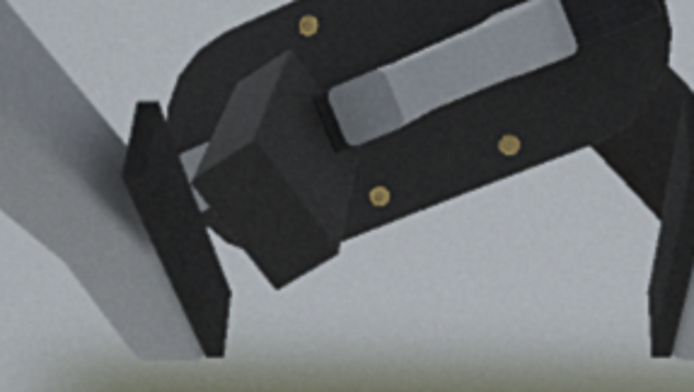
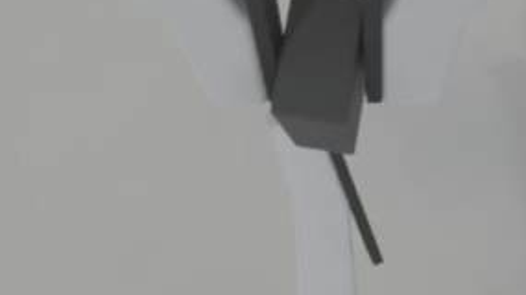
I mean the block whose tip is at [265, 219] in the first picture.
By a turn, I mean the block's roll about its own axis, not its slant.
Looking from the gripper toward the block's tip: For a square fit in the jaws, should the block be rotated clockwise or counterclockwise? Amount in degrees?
counterclockwise, 9.0°
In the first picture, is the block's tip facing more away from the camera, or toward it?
toward
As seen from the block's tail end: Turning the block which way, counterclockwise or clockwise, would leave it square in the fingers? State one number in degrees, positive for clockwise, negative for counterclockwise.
-9.0
